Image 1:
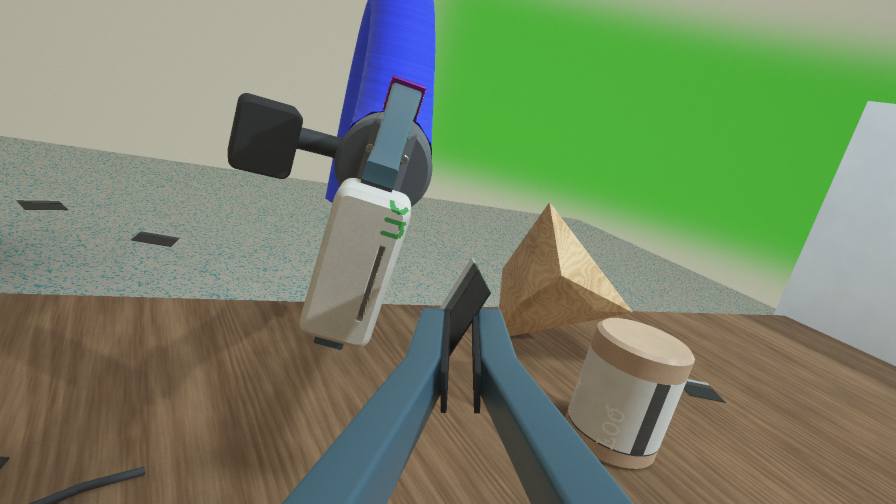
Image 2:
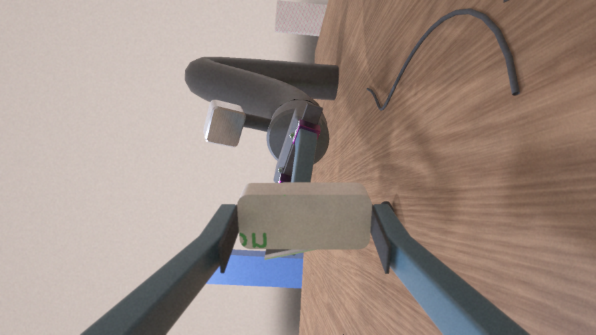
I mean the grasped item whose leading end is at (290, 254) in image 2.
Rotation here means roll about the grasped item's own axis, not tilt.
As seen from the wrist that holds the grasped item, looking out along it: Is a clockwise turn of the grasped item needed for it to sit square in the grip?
No
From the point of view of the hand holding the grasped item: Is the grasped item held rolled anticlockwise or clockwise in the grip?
Clockwise
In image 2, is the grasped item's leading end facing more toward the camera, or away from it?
Toward
